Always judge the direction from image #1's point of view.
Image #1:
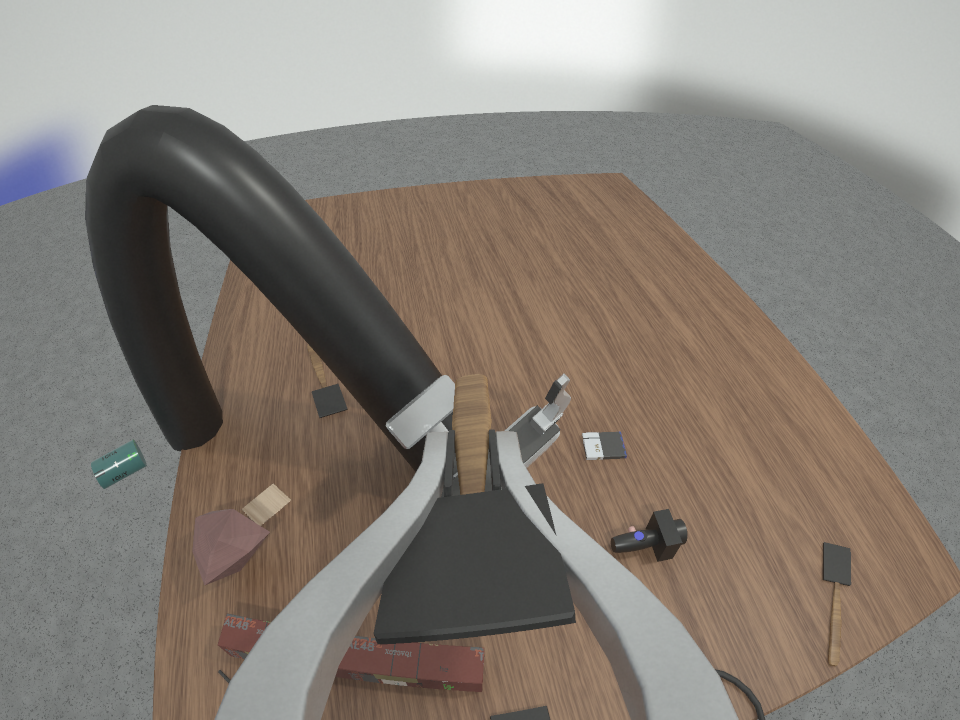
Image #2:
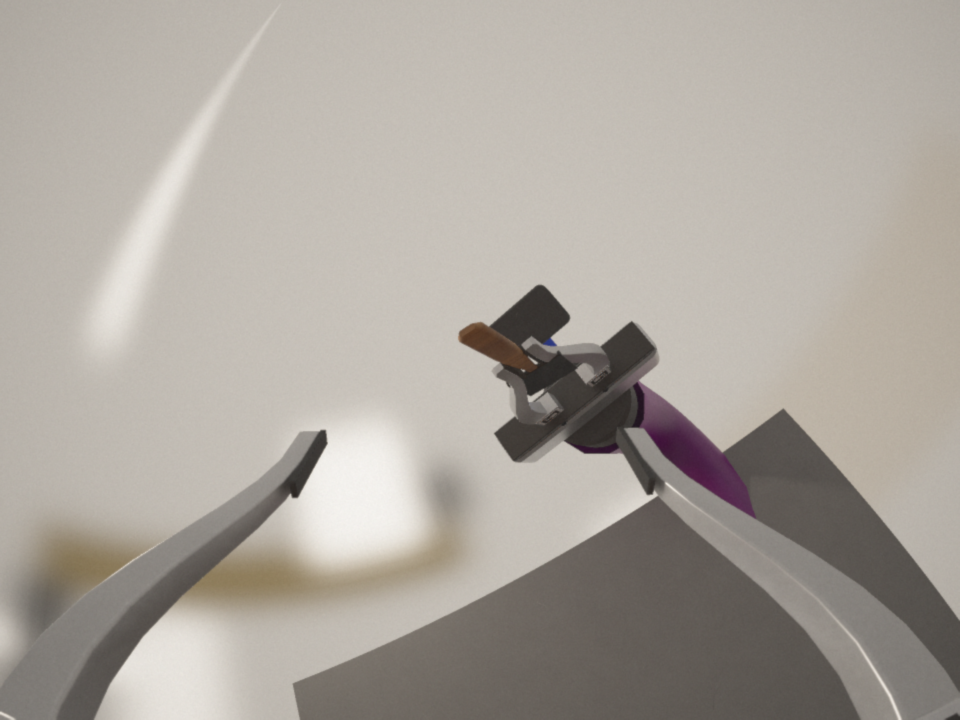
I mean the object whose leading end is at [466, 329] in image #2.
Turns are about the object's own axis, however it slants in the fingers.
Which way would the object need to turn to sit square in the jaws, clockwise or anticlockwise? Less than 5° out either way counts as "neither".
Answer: Clockwise
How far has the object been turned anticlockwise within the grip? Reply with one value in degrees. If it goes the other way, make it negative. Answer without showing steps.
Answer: +8
